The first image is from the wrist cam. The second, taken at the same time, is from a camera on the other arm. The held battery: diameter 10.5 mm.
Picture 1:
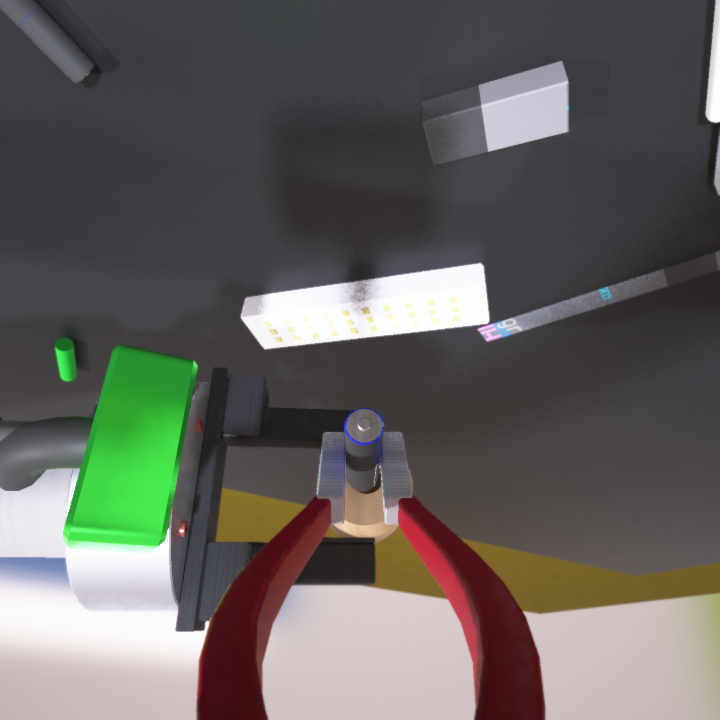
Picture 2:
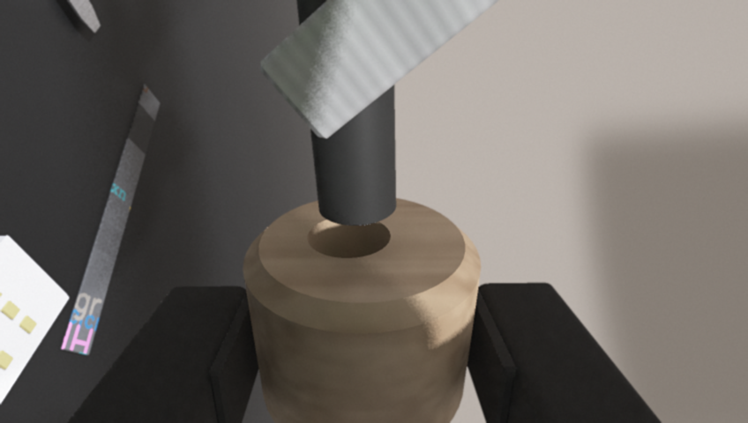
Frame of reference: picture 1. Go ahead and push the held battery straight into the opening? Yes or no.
No. Tilt the held battery's back end 2.4° toward the bottom of the picture, pivoting on its tip. Shift the held battery 1.6 mm to the right and 1.3 mm toward the top of the picture. Then push it straight in.
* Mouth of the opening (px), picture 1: [366, 476]
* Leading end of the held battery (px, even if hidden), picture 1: [362, 476]
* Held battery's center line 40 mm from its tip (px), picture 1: [364, 431]
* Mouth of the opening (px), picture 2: [349, 235]
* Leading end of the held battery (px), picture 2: [357, 208]
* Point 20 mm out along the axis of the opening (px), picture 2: [345, 95]
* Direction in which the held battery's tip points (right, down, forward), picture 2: [0.04, 0.89, 0.45]
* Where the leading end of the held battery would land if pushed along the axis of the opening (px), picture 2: [358, 240]
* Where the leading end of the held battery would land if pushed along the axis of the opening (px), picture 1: [362, 480]
